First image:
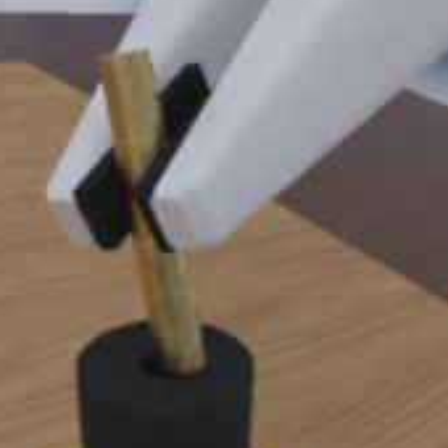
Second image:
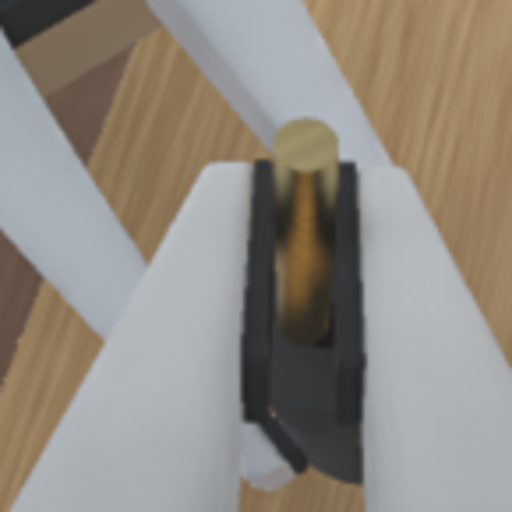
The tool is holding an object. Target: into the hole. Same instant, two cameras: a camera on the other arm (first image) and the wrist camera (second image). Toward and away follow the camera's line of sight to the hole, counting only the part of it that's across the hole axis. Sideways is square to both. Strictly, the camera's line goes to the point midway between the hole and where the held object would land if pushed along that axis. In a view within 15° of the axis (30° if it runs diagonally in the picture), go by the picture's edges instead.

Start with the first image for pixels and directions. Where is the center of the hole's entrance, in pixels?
[164, 362]
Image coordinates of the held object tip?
[182, 363]
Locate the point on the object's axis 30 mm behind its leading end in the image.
[125, 66]
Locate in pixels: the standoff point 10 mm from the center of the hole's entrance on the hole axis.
[164, 275]
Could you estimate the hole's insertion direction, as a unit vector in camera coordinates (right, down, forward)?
[0.00, 0.92, 0.40]
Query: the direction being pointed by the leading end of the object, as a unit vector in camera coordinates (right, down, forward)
[0.18, 0.95, 0.27]
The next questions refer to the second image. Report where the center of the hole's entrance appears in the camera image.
[326, 323]
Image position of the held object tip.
[303, 322]
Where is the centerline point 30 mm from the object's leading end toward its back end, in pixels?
[305, 152]
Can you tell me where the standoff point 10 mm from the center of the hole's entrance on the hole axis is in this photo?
[304, 276]
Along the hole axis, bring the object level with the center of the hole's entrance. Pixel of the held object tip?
[304, 325]
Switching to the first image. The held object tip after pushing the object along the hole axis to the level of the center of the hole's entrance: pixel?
[182, 368]
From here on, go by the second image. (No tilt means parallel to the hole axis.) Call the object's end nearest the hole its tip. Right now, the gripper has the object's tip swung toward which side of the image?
Left
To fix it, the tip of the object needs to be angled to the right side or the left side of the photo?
It needs to be angled to the right side.
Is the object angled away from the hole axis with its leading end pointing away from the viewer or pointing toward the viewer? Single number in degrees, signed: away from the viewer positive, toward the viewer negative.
6
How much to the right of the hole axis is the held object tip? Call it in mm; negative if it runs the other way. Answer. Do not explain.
-2.0
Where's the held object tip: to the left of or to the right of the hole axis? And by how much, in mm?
left, 2.0 mm
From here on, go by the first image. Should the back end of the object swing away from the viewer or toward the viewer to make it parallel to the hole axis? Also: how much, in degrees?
toward, 8°
